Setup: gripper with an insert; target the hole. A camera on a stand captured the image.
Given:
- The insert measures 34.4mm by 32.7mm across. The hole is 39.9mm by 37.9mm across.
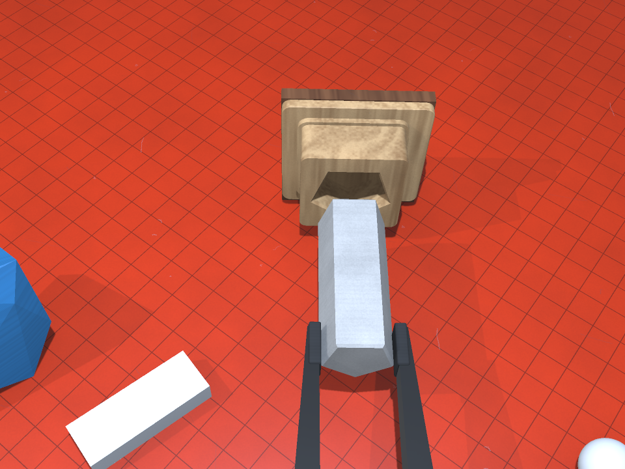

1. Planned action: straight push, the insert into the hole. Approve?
Yes. It's lined up and straight, so push it straight in.
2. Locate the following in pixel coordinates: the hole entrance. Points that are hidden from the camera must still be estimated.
(351, 194)
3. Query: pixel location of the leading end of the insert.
(352, 215)
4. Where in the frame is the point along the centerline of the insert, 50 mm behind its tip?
(355, 300)
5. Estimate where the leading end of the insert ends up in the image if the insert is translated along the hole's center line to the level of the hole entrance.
(351, 196)
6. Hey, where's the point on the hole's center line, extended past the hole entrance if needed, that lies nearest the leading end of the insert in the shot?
(352, 213)
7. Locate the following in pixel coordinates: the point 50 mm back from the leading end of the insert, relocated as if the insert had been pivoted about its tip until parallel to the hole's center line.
(355, 299)
